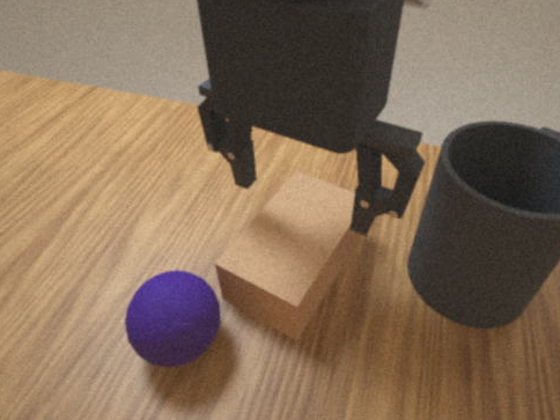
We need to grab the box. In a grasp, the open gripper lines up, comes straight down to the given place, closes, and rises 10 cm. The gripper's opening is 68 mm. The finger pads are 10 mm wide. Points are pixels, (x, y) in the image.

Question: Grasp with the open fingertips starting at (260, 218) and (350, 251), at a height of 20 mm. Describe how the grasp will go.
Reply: It's held firmly, and lifts cleanly.
